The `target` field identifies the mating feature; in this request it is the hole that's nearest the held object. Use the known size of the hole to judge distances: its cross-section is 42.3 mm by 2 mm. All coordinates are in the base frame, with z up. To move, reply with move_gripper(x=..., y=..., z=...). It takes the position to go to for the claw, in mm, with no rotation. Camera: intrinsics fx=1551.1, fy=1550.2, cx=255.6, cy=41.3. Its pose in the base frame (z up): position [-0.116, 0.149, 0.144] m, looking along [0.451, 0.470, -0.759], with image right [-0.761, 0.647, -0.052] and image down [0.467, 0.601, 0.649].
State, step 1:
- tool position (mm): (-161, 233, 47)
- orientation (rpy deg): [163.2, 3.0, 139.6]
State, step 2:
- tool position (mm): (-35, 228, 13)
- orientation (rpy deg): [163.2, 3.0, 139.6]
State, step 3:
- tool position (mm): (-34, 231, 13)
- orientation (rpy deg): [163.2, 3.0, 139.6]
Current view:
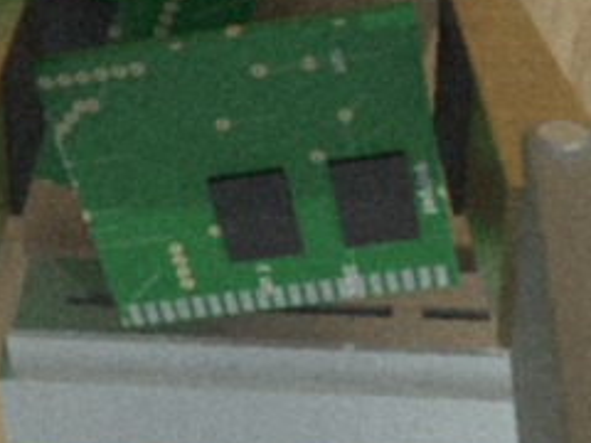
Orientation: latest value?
[163.2, 3.0, 139.6]
